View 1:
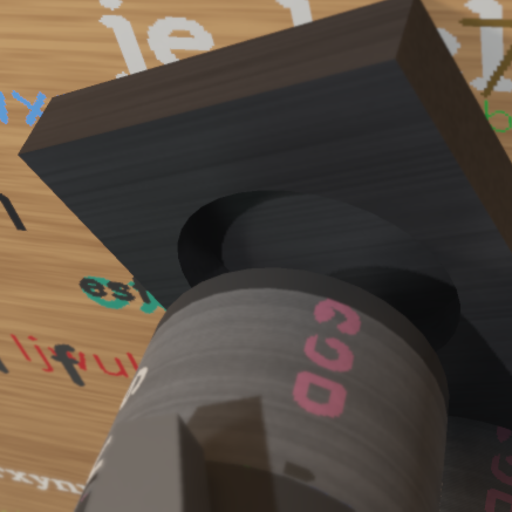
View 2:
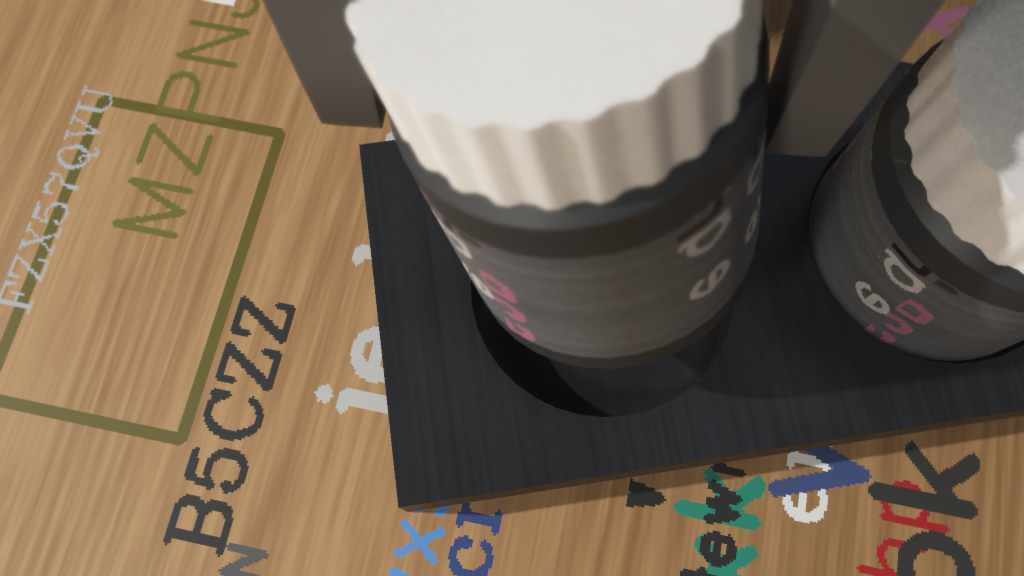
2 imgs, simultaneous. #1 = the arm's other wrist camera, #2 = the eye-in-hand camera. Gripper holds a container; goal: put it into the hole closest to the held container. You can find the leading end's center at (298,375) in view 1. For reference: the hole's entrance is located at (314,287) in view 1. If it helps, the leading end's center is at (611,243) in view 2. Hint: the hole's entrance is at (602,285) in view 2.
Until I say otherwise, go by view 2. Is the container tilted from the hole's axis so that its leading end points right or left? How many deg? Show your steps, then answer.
Leading end at (611,243)
30 mm back along its center line: (580,109)
If it were straight, that would be at (642,143)
The difference has a component of 69.7 px left
At about 9.23 px/mm, that's 69.7 / 9.23 = 7.6 mm
Its rear end leans asin(7.6 / 30) = 15° that way, so its leading end points right
Answer: Right, 15°
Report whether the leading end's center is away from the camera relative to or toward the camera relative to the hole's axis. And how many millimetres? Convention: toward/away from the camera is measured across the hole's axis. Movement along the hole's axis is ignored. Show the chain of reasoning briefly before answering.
View 2: leading end at (611,243), hole at (602,285)
View 1: leading end at (298,375), hole at (314,287)
Let g be the gap along the axis, d the offset away from view 2's camera, and s the offset to the right in view 2
s ≈ -0.5 mm
In view 2 it looks 6.1 mm out along the axis: 0.32 g + 0.95 d + 0.01 s = 6.1
In view 1 it looks 11.5 mm out along the axis: 0.84 g - 0.12 d + 0.53 s = 11.5
Solving: g = 14.2 mm, d = 1.6 mm
Answer: Away, 1.6 mm
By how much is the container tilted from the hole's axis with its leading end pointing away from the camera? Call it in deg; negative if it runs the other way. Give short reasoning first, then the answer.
Leading end at (611,243)
30 mm back along its center line: (580,109)
If it were straight, that would be at (642,143)
The difference has a component of 20.6 px away from the camera
At about 8.25 px/mm, that's 20.6 / 8.25 = 2.5 mm
Its rear end leans asin(2.5 / 30) = 5° that way, so its leading end points toward the camera
Answer: -5
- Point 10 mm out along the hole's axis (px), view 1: (295,347)
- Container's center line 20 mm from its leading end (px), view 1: (266,499)
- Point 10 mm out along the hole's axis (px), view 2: (608,264)
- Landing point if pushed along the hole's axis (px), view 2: (602,275)
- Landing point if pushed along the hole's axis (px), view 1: (325,287)
